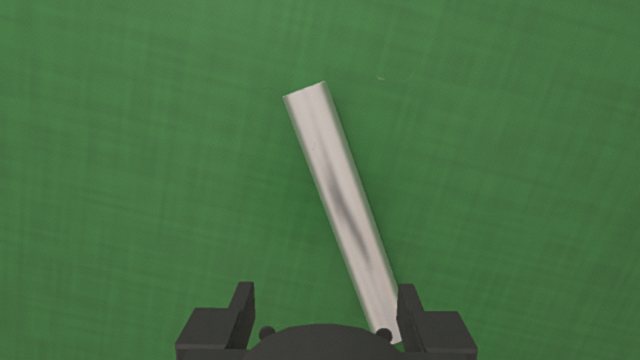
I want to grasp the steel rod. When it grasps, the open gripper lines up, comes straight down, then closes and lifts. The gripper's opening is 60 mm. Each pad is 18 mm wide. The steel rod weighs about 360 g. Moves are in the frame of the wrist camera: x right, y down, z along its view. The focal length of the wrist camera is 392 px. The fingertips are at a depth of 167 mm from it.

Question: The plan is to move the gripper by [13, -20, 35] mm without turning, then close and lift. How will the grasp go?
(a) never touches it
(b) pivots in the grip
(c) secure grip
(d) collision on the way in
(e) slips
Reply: c

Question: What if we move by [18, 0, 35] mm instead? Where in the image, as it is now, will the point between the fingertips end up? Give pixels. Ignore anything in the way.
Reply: [359, 278]

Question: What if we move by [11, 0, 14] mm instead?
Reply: [348, 290]

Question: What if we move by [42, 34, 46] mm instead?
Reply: [402, 335]
